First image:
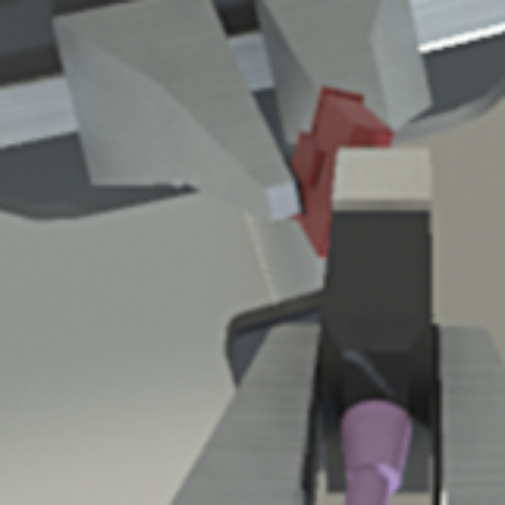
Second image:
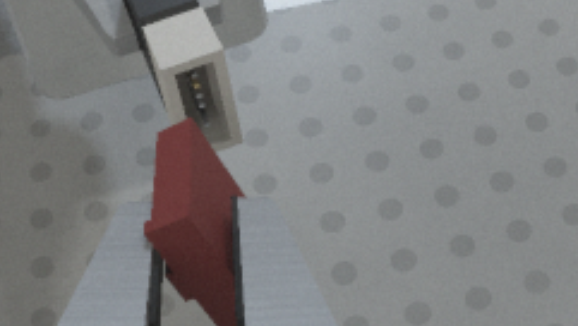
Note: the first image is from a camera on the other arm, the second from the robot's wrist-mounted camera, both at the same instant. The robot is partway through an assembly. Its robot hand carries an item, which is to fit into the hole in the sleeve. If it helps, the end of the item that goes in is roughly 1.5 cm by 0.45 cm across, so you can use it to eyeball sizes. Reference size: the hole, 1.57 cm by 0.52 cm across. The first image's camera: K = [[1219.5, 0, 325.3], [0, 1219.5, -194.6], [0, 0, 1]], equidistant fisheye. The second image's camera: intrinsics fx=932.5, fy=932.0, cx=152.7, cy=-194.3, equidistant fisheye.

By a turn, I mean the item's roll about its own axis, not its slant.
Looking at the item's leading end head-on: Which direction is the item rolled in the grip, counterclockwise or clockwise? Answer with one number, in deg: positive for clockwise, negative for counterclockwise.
27
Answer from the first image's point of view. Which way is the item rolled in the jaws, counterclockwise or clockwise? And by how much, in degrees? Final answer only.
27° clockwise
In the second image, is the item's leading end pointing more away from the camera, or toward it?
away
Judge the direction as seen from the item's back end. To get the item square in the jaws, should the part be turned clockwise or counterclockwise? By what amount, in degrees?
27° clockwise
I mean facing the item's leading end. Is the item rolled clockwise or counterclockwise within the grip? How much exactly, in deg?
27° clockwise
